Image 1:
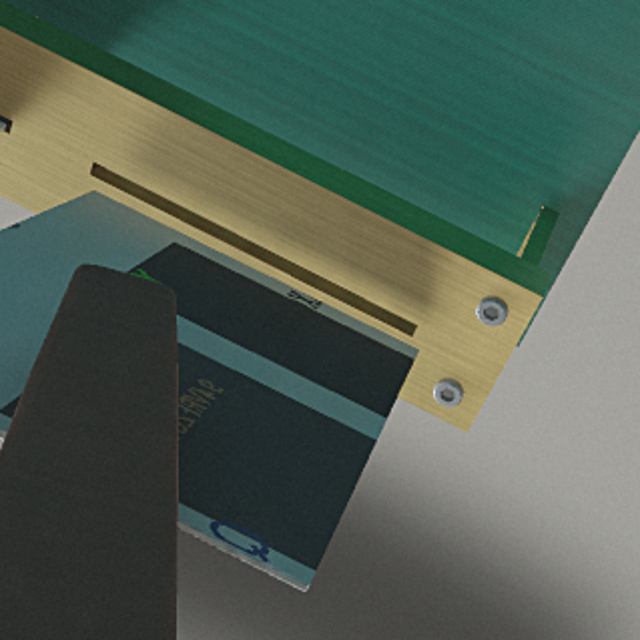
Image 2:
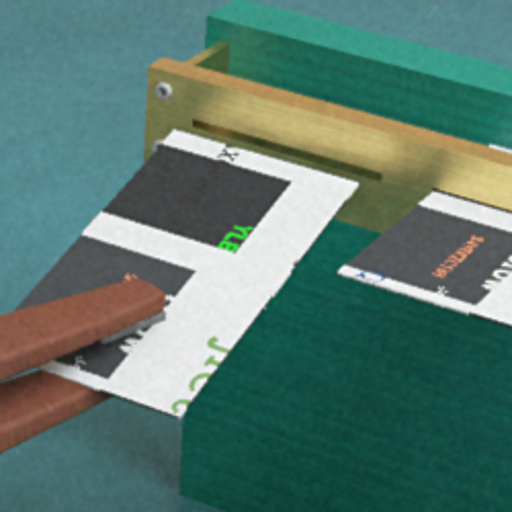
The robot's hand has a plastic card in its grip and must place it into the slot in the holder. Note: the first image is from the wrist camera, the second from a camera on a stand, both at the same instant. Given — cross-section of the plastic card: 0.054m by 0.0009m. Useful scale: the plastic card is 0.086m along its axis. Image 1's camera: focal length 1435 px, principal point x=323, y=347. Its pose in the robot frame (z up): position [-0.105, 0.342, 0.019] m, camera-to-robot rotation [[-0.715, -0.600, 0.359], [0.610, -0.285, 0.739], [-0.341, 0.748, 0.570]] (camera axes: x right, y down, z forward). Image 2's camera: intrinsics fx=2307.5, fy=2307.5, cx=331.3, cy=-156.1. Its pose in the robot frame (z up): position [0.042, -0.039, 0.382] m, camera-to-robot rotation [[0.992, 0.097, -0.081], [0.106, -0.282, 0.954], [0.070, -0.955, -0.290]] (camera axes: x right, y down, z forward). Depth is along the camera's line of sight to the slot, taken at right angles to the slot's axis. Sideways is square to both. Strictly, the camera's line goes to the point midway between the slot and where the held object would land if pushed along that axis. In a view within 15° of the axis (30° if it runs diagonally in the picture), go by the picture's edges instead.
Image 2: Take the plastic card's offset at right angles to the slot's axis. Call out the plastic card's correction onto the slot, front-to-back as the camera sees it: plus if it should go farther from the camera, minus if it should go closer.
-2 mm
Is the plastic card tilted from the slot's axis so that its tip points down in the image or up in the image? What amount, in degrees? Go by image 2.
Up, 12°
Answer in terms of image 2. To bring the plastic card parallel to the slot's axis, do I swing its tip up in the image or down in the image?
Down
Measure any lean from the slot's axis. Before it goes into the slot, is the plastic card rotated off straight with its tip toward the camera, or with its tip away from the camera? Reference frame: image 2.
It's rotated with its tip toward the camera.
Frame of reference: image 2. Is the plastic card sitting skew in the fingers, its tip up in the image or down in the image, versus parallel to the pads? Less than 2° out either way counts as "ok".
Up
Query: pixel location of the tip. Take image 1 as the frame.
x=254, y=271
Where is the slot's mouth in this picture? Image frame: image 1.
x=251, y=249
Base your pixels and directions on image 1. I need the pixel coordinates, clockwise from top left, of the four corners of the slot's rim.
x=93, y=161, x=417, y=325, x=411, y=337, x=89, y=174
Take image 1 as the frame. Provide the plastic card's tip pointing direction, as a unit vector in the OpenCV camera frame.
[0.18, -0.25, 0.95]
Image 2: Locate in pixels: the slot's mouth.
x=285, y=149
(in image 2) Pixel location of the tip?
x=264, y=156
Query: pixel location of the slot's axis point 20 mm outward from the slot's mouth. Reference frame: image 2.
x=246, y=176
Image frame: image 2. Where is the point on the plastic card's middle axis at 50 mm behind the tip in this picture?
x=161, y=281
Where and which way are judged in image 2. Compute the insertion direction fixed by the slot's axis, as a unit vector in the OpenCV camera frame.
[0.47, -0.23, 0.86]
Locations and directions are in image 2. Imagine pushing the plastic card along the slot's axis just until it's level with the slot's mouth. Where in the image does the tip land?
x=276, y=148
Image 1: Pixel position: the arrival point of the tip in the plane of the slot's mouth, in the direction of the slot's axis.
x=268, y=254
